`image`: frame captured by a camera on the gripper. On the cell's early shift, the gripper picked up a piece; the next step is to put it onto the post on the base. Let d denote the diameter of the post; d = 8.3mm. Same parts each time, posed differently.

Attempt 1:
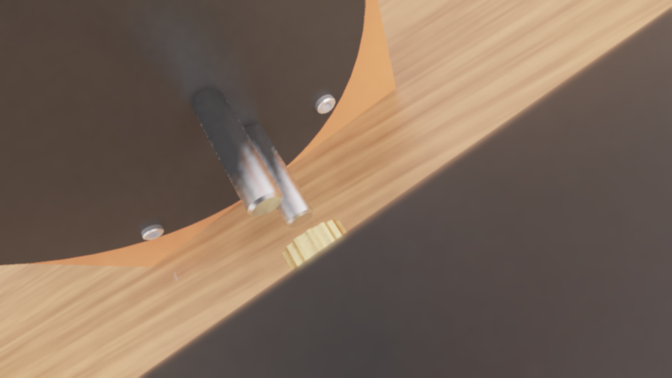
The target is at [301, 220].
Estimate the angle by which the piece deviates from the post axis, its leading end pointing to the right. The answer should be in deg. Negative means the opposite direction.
0
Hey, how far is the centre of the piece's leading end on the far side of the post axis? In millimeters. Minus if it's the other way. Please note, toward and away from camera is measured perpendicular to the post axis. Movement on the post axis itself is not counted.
0.0
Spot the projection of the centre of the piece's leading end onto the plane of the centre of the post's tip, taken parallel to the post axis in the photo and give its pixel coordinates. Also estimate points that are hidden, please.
[301, 220]
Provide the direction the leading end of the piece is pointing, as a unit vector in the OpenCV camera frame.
[-0.52, -0.78, 0.35]

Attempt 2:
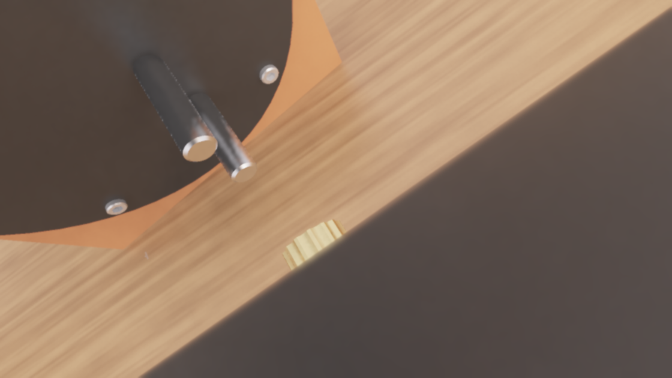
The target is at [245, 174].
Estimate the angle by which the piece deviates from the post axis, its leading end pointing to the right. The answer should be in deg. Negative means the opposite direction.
4
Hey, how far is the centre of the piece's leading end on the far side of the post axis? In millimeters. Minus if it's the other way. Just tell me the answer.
-1.0
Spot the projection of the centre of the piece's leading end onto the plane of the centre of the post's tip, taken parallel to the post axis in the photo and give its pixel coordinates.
[258, 163]
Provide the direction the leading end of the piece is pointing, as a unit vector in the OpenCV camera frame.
[-0.52, -0.78, 0.35]

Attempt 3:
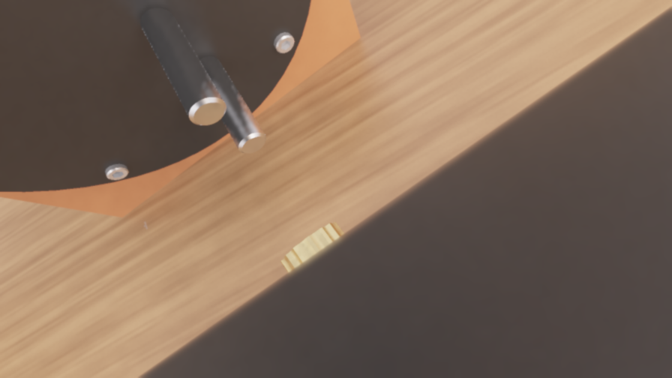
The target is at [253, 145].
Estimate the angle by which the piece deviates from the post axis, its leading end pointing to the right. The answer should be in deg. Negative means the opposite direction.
-5
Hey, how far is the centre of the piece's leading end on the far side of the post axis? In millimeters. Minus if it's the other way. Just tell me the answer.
4.3
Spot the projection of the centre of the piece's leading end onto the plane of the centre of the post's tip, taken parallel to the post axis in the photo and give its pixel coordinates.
[256, 153]
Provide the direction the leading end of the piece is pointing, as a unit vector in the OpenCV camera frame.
[-0.60, -0.77, 0.22]

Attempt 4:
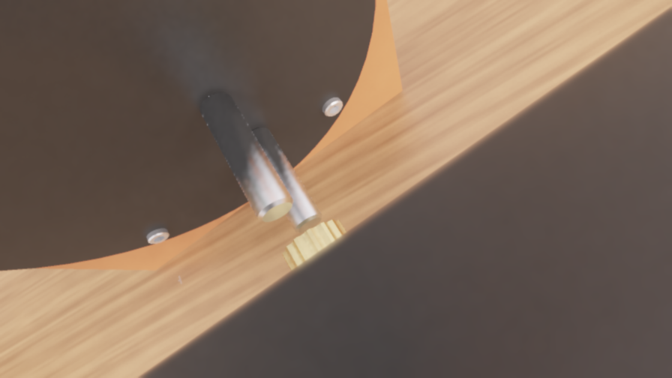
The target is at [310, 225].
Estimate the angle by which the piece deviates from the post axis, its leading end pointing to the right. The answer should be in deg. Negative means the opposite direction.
0
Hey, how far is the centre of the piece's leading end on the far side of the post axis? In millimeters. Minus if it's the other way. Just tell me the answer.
0.4
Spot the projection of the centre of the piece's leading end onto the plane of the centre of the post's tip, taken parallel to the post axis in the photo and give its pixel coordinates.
[305, 228]
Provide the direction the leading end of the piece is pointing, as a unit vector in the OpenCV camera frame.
[-0.52, -0.78, 0.35]

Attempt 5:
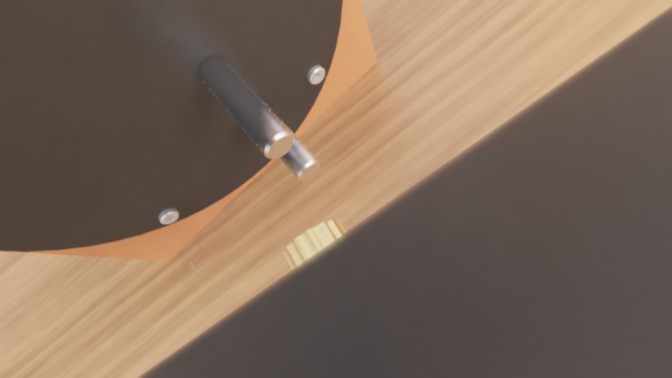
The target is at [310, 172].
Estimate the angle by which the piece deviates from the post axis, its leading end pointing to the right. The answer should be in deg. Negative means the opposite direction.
8
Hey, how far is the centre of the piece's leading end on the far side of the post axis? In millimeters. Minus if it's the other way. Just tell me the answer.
-3.1
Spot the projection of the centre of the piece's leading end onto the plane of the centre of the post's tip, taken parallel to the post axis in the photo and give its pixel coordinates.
[276, 194]
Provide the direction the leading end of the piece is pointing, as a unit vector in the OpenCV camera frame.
[-0.52, -0.78, 0.35]

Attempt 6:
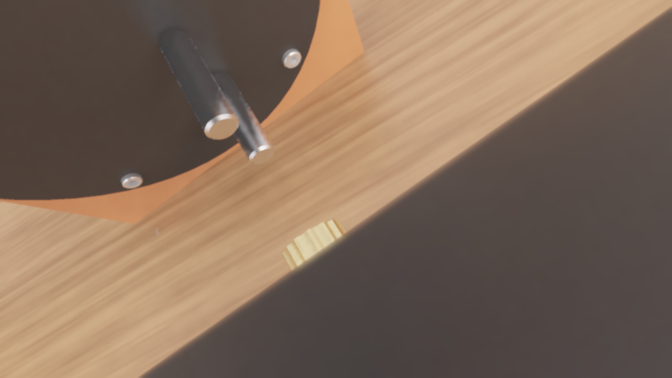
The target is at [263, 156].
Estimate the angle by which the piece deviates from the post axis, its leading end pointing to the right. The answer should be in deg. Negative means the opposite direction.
0
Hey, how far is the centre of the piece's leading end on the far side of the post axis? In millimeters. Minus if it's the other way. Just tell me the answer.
0.0
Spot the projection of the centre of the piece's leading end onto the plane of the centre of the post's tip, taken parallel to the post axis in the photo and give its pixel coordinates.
[263, 156]
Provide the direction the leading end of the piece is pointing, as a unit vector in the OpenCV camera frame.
[-0.52, -0.78, 0.35]

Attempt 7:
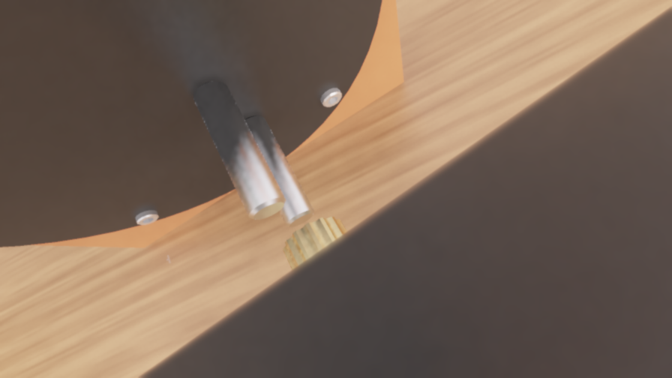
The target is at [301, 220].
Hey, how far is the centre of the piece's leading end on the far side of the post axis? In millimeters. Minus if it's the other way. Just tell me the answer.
3.0
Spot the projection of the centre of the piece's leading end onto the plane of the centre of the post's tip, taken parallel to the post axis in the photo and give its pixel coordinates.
[304, 221]
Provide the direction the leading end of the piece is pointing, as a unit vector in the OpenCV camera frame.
[-0.46, -0.73, 0.50]

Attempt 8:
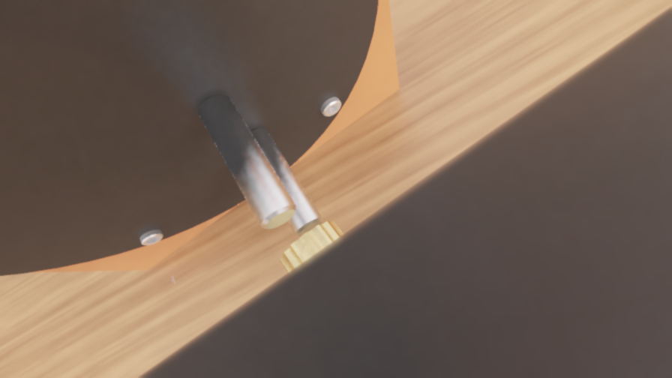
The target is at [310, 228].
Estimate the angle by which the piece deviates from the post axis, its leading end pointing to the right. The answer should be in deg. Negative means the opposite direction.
-5
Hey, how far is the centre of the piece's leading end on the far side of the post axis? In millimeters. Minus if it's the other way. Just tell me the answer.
0.6
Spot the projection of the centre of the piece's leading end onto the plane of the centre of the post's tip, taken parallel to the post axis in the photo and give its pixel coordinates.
[303, 233]
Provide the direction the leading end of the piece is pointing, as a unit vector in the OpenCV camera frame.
[-0.60, -0.74, 0.31]
